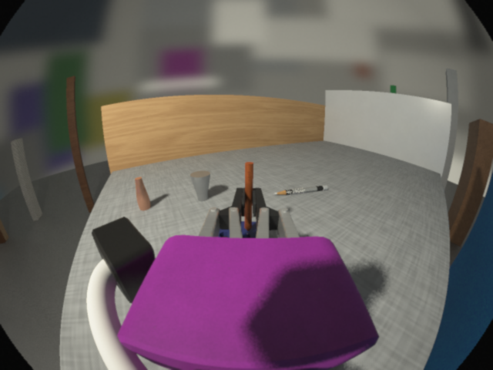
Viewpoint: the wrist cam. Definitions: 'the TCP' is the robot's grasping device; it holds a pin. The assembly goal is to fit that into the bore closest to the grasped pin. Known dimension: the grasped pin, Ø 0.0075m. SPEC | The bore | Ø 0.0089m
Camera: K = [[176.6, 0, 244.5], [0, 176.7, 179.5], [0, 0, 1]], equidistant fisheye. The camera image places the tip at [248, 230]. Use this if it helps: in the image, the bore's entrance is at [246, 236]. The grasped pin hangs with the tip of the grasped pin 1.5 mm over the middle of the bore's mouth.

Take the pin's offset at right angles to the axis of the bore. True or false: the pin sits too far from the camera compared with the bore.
True
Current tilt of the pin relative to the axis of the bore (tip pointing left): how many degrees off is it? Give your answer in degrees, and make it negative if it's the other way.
1
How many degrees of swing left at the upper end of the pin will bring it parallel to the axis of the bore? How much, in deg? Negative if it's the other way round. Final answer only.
1
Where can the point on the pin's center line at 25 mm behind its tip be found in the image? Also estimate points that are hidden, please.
[248, 210]
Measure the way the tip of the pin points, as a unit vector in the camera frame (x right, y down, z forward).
[-0.01, 0.93, 0.36]
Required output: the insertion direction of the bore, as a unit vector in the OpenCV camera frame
[0.01, 0.93, 0.36]
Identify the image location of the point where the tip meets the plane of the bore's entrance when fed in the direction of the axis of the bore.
[248, 231]
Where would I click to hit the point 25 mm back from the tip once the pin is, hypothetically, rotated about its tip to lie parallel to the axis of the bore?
[248, 210]
